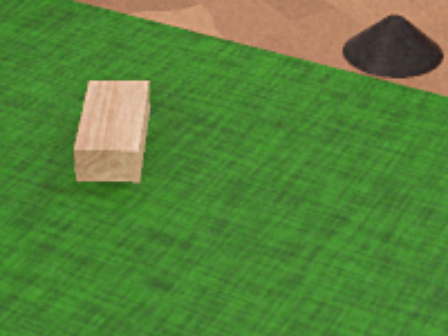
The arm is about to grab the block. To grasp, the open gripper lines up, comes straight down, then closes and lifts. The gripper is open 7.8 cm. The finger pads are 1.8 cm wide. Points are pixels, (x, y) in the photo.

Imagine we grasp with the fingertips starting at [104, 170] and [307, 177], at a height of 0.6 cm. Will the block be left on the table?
Yes.
